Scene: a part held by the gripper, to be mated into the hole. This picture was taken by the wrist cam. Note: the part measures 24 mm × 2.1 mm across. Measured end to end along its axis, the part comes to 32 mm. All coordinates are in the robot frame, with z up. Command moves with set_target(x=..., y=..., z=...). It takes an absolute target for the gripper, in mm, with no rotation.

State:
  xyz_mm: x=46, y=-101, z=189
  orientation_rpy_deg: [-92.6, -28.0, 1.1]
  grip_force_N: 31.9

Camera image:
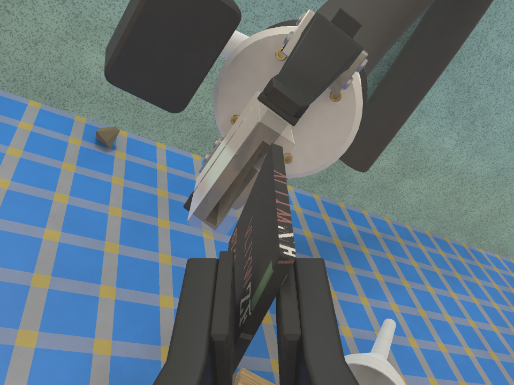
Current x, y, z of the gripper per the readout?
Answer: x=46, y=-101, z=189
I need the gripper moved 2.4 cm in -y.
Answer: set_target(x=46, y=-125, z=189)
